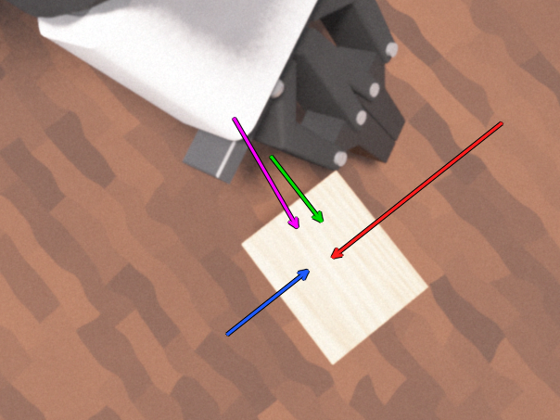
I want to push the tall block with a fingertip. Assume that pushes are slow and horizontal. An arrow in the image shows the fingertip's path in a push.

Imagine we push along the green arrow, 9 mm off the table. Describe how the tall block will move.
It slides, and turns clockwise by about 20° (seen from above).
